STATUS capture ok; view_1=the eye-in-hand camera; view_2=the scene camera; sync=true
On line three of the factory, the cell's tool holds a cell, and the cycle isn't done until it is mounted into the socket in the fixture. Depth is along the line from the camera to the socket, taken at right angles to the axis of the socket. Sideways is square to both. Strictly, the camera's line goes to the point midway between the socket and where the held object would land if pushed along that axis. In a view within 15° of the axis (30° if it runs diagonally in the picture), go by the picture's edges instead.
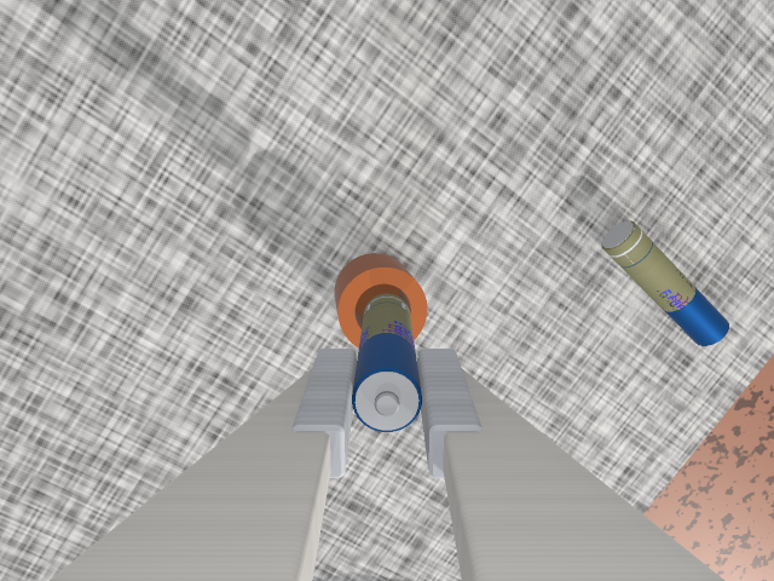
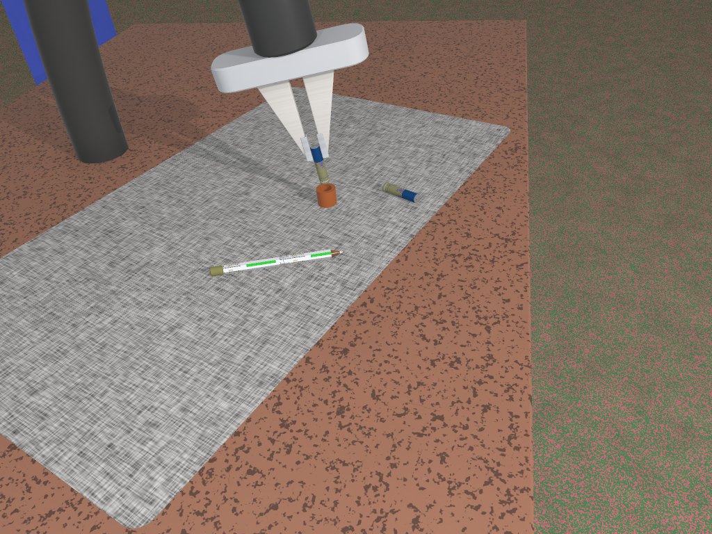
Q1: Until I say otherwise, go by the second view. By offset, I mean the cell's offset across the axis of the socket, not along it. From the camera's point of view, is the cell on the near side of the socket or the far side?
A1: The far side.

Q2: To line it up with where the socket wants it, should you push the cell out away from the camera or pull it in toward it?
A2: Pull in

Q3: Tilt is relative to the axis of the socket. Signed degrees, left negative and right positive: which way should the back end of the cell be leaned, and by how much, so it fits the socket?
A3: +8°

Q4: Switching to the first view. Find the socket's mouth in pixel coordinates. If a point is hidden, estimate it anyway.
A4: (383, 311)

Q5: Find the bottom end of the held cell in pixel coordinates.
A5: (387, 315)

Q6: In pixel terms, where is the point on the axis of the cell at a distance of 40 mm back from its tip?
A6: (387, 390)

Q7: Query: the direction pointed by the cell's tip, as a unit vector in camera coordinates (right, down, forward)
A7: [0.00, -0.24, 0.97]

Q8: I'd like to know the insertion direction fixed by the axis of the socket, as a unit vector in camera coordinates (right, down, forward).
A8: [-0.14, -0.24, 0.96]

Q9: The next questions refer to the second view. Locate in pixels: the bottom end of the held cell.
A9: (324, 182)

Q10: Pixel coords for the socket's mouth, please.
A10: (325, 188)

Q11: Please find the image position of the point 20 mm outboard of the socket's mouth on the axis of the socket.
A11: (323, 172)

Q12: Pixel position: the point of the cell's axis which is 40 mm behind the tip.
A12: (315, 149)

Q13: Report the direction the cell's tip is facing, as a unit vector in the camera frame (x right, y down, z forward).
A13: [0.21, 0.76, 0.62]

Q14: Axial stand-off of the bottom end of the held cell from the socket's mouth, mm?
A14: 7 mm

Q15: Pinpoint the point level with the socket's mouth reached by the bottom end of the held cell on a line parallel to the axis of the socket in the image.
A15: (325, 187)

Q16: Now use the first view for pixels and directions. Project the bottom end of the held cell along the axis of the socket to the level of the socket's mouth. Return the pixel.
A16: (382, 307)
